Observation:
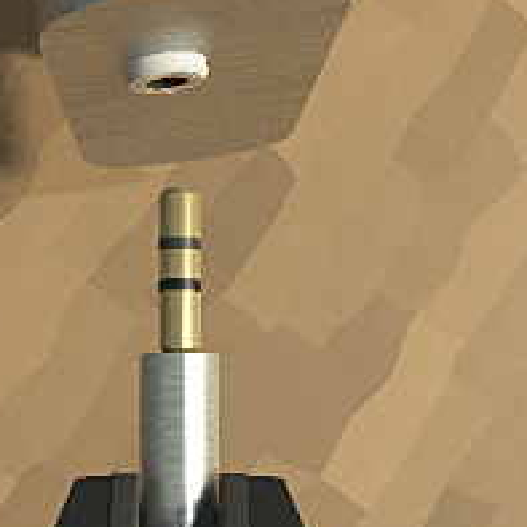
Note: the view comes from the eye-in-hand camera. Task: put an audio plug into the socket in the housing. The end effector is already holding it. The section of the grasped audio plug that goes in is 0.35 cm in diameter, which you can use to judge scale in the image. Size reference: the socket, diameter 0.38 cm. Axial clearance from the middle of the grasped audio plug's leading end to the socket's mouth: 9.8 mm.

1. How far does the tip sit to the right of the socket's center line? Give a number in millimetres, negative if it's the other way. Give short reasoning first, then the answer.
Tip at [179, 190], socket at [166, 82]
Gap along the axis ≈ 9.8 mm
Pushed straight in, it lands at [164, 76]
Its miss has a component of 1.0 px left
Scale that way ≈ 11.64 px/mm
Offset = 1.0 / 11.64 = 0.1 mm
Final answer: -0.1

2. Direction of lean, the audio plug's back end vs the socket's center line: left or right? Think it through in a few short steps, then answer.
Tip at [179, 190]
20 mm back along its center line: [179, 425]
If it were straight, that would be at [209, 423]
The difference has a component of 30.2 px left
At about 11.84 px/mm, that's 30.2 / 11.84 = 2.6 mm
Its back end leans asin(2.6 / 20) = 7° that way, so its tip points right
Final answer: Left

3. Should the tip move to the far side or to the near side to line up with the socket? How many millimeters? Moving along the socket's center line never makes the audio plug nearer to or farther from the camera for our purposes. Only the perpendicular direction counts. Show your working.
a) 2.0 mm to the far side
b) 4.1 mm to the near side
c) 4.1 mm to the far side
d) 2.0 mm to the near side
Tip at [179, 190], socket at [166, 82]
Gap along the axis ≈ 9.8 mm
Pushed straight in, it lands at [164, 76]
Its miss has a component of 6.4 px to the near side
Scale that way ≈ 3.13 px/mm
Offset = 6.4 / 3.13 = 2.0 mm
Final answer: a
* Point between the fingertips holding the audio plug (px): [179, 505]
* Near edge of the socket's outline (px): [165, 76]
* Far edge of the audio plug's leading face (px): [179, 192]
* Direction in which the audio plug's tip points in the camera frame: [0.00, -1.00, 0.03]
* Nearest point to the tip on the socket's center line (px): [180, 193]
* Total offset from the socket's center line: 2.0 mm
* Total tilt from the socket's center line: 7°
